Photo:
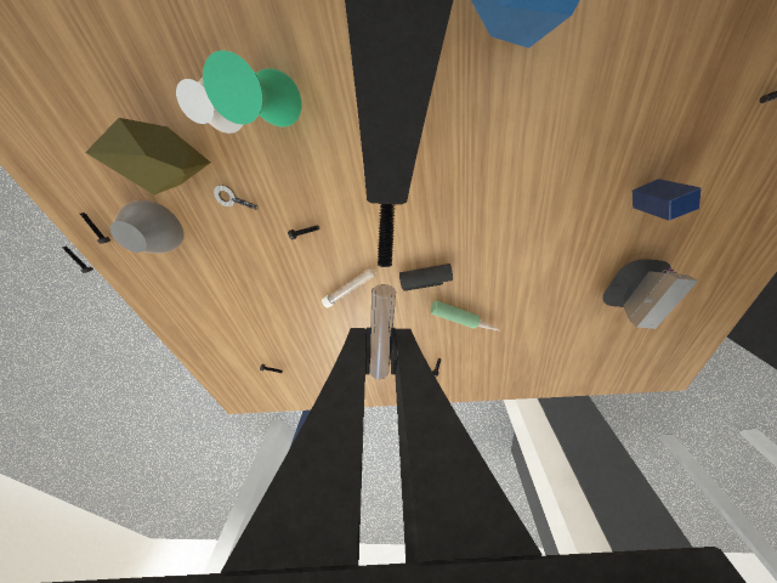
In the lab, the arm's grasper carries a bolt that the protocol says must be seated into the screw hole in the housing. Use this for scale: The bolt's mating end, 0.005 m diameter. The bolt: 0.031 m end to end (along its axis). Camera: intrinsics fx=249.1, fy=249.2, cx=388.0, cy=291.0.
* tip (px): (384, 265)
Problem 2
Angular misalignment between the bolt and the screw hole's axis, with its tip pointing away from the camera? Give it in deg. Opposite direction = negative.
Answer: -11
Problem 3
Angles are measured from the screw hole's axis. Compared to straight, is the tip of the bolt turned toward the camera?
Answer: Yes
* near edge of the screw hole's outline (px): (383, 295)
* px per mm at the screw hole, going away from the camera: 1.7
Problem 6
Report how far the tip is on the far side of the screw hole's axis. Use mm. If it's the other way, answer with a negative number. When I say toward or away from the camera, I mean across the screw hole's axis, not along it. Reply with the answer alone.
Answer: 1.7
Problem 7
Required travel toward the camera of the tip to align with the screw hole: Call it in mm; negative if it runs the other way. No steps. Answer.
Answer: 1.7
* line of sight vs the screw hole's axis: 56°
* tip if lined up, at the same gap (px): (385, 267)
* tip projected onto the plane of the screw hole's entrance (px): (383, 287)
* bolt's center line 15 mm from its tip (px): (386, 217)
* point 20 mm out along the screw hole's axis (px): (387, 233)
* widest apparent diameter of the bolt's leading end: 15 px
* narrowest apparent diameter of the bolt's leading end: 4 px
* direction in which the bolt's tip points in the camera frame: [-0.05, 0.92, 0.39]
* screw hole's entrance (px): (383, 290)
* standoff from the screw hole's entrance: 8.7 mm
